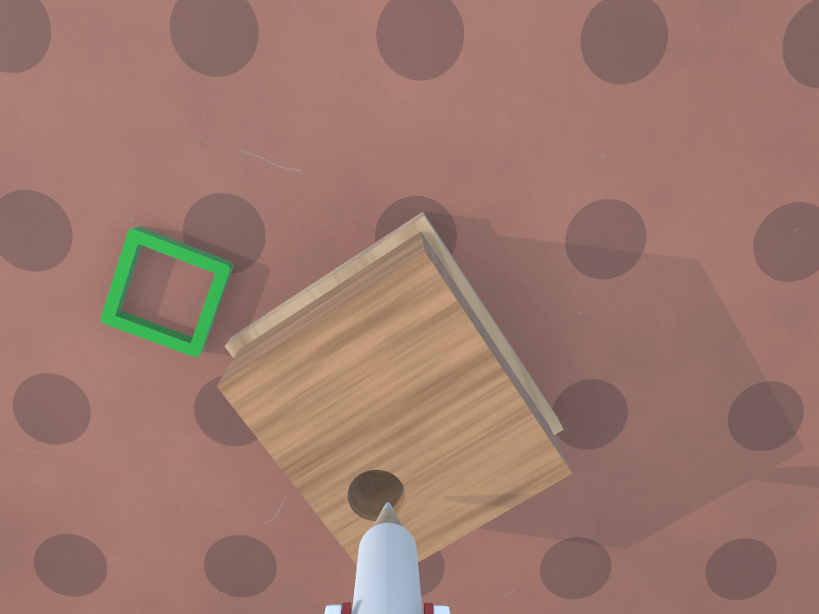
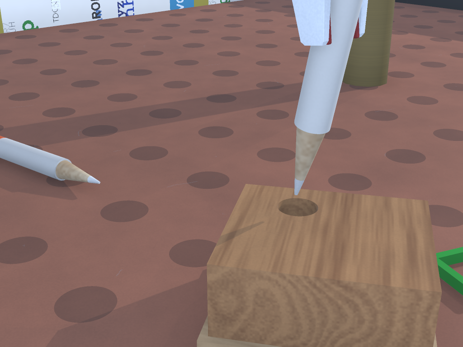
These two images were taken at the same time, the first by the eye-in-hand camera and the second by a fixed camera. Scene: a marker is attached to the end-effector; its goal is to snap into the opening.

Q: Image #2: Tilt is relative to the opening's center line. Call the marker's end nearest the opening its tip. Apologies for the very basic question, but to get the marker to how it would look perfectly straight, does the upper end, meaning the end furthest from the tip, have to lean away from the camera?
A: Yes
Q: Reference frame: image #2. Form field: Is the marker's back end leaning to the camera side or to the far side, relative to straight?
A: The back end leans 8° to the camera side.
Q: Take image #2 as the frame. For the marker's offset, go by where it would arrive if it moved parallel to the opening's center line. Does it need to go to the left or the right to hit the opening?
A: right
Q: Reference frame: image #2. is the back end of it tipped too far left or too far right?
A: right
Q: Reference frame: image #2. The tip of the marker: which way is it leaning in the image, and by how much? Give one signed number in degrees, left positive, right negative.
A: 9°
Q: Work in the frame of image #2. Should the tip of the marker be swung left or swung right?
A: It should be swung right.
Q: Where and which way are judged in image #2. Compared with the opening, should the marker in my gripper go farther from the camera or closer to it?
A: It should go farther from the camera.
